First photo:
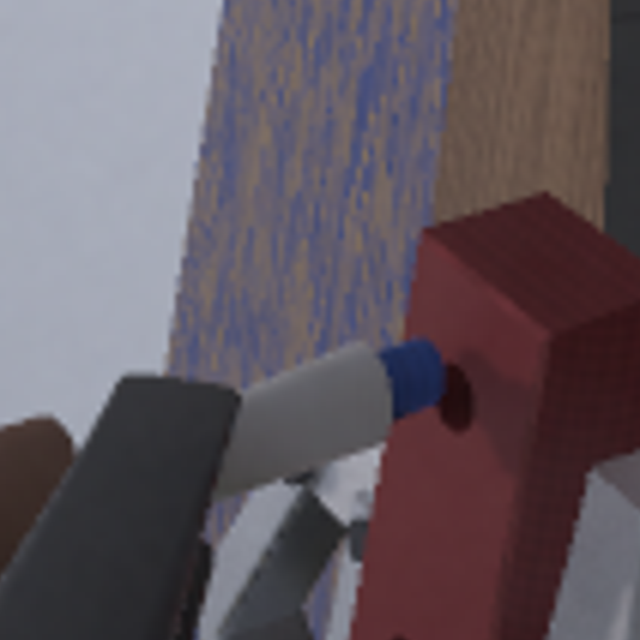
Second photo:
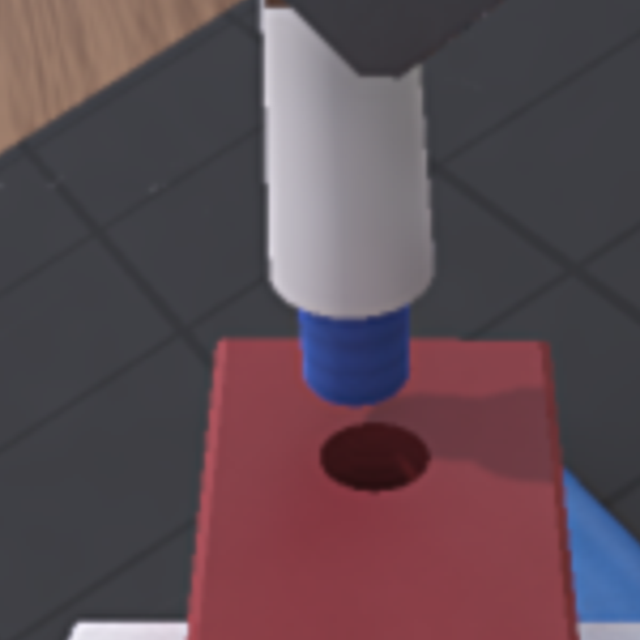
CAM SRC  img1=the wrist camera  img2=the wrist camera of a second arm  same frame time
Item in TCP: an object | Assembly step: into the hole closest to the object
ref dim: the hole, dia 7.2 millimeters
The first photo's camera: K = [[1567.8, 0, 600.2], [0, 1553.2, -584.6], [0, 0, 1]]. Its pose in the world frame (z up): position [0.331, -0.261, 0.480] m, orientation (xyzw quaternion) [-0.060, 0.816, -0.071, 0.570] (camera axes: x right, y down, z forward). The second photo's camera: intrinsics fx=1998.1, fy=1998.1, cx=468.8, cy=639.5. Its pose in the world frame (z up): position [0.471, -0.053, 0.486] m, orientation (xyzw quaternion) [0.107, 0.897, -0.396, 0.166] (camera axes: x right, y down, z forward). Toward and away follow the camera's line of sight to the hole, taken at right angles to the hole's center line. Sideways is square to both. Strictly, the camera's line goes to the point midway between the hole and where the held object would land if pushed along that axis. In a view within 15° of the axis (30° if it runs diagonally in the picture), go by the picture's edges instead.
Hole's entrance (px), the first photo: (453, 397)
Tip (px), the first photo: (427, 370)
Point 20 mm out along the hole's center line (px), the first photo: (304, 457)
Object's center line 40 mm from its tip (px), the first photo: (83, 503)
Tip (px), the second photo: (357, 374)
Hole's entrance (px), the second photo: (374, 456)
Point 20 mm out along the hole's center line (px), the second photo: (373, 184)
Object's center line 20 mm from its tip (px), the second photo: (343, 98)
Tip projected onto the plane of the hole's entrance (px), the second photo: (357, 421)
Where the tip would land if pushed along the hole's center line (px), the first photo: (453, 360)
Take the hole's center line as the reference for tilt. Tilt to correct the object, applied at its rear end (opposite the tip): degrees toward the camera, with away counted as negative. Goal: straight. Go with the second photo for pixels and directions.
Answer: -2°
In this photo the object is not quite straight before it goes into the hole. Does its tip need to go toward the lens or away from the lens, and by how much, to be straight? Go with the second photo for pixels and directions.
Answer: Toward the lens, 2°
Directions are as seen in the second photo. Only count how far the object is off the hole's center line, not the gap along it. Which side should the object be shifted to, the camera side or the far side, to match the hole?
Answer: The camera side, 3.7 mm.
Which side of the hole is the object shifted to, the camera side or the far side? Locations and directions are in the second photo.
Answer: The far side, 3.7 mm.
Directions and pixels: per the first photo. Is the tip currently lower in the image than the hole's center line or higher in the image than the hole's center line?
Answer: Higher
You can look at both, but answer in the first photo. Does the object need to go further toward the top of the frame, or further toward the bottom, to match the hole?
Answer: Further toward the bottom
